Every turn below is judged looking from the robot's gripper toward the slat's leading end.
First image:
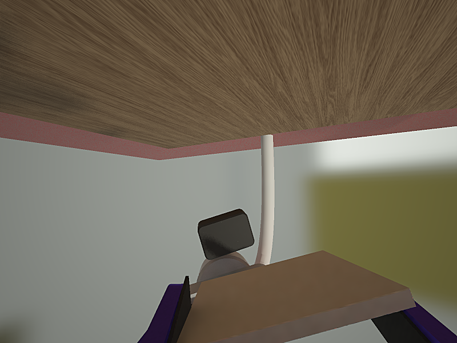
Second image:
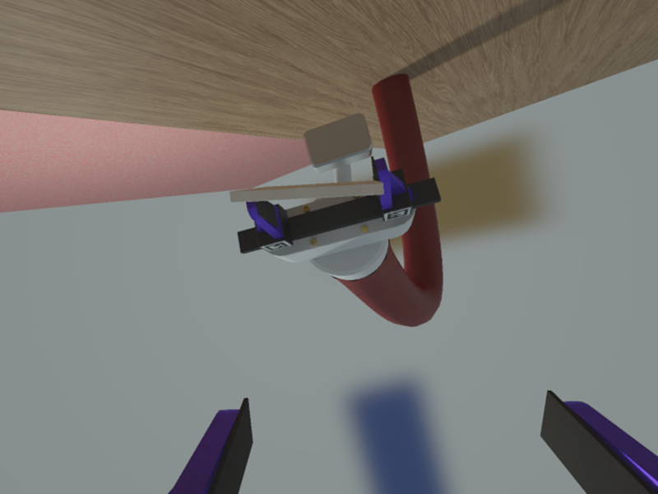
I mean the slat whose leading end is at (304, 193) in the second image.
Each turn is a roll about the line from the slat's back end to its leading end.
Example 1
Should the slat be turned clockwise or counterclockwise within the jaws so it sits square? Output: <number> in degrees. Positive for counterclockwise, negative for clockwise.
-12.4
